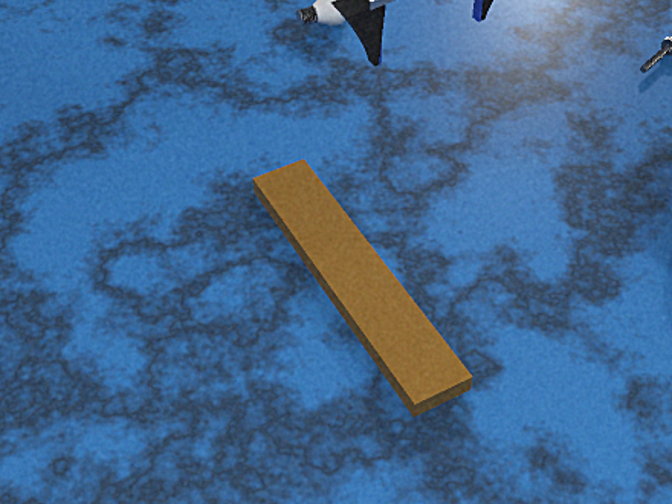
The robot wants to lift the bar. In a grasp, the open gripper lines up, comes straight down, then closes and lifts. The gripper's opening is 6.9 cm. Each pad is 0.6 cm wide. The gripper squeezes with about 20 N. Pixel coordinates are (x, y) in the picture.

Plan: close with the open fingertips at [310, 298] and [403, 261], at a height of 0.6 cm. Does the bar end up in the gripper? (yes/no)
yes
